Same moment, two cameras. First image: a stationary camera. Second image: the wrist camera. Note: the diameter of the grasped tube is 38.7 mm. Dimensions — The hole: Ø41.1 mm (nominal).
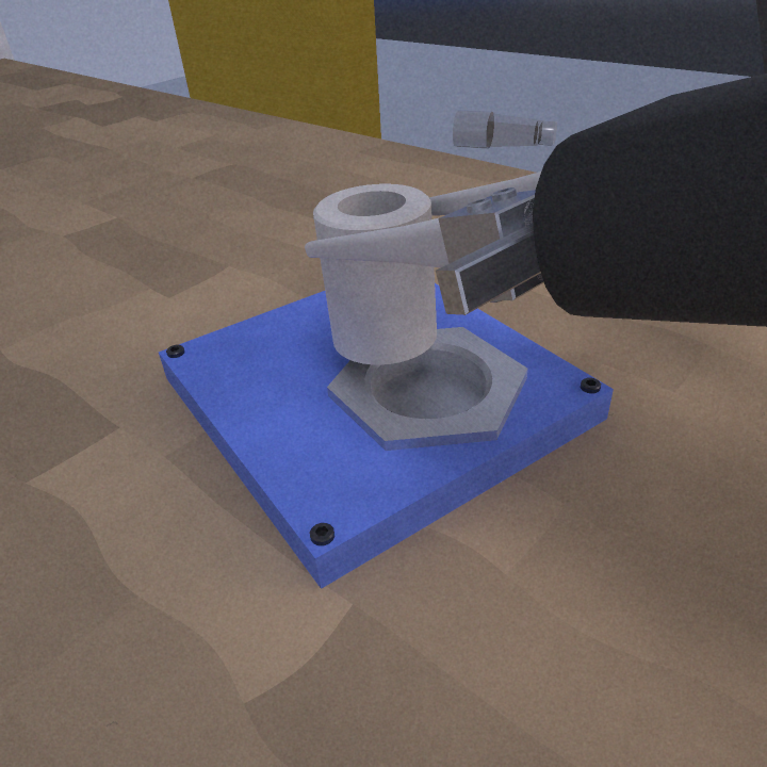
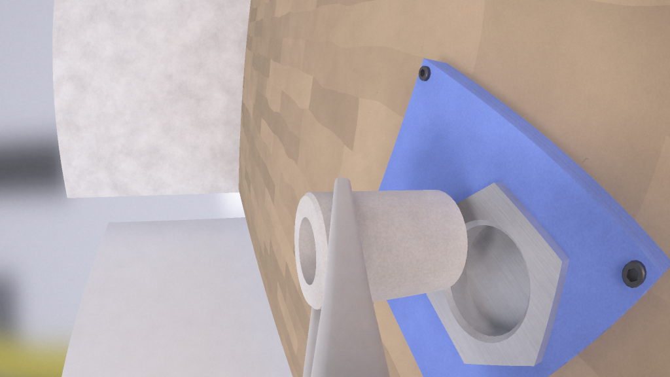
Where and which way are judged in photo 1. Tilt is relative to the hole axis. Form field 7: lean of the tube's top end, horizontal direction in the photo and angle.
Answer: Left, 2°
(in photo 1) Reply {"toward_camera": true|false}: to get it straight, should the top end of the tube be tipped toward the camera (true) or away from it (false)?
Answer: {"toward_camera": true}
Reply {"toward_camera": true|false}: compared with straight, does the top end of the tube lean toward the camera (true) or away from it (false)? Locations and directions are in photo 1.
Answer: {"toward_camera": false}
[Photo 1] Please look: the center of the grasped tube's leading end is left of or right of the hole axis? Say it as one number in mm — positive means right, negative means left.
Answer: -15.0
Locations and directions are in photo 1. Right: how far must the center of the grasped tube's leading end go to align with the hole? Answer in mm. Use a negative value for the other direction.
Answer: 15.0
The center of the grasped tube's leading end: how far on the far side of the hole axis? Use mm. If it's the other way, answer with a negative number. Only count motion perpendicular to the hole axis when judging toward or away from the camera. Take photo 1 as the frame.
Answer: 18.8
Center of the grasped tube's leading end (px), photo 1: (384, 335)
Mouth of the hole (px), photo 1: (428, 377)
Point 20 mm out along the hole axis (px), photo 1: (427, 329)
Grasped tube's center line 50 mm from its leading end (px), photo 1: (371, 204)
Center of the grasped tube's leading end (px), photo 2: (435, 240)
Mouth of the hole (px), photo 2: (481, 282)
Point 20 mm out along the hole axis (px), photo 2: (437, 293)
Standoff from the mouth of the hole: 6.3 mm
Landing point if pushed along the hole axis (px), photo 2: (447, 238)
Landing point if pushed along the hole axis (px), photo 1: (385, 349)
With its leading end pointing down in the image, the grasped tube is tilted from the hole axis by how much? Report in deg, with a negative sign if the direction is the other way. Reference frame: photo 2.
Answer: 2
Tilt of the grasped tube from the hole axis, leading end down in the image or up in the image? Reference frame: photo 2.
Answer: Down
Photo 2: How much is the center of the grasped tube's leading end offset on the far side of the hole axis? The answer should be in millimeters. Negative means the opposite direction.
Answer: 14.8
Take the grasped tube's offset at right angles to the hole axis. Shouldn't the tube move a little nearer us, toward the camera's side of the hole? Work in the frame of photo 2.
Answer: Yes
